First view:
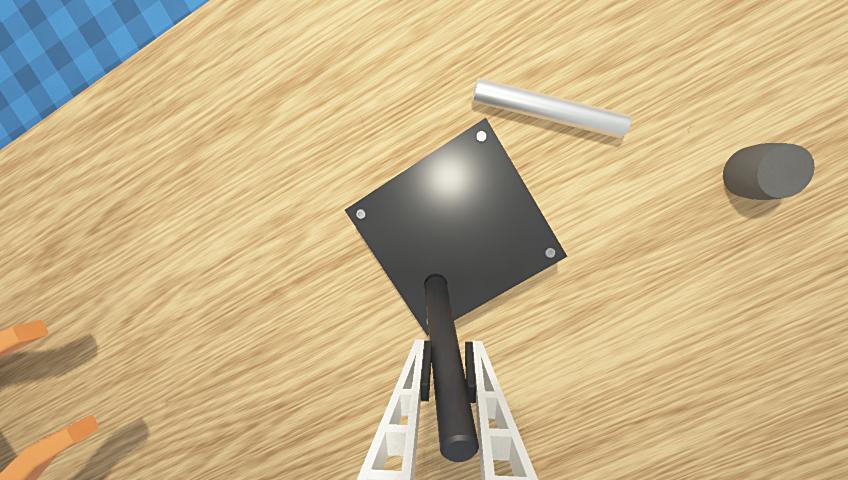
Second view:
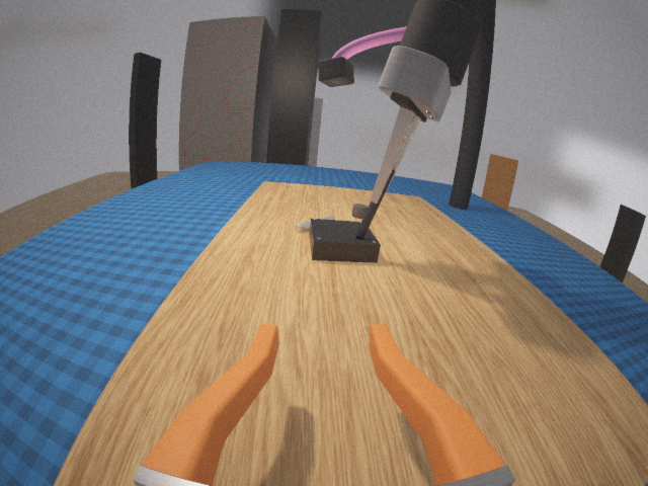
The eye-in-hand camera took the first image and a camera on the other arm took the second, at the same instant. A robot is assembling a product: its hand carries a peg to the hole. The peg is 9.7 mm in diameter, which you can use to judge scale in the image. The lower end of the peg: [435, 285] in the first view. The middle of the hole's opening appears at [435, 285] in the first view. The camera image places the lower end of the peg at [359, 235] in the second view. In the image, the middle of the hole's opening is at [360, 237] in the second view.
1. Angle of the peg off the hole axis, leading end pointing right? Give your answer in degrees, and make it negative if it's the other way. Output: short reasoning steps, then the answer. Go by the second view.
Leading end at [359, 235]
30 mm back along its center line: [371, 210]
If it were straight, that would be at [363, 208]
The difference has a component of 8.1 px right
At about 0.98 px/mm, that's 8.1 / 0.98 = 8.3 mm
Its rear end leans asin(8.3 / 30) = 16° that way, so its leading end points left
So: -16
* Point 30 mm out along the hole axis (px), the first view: [432, 309]
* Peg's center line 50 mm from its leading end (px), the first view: [448, 370]
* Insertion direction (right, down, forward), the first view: [0.07, -0.17, 0.98]
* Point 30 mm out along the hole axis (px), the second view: [364, 210]
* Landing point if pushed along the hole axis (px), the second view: [359, 237]
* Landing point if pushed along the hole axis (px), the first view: [435, 284]
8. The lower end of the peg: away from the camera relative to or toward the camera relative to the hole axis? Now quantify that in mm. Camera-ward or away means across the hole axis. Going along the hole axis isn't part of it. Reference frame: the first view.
Toward, 0.7 mm
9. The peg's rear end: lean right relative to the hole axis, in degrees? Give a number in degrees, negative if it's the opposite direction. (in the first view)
8
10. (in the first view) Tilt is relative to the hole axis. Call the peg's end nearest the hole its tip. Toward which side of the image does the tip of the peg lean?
Left
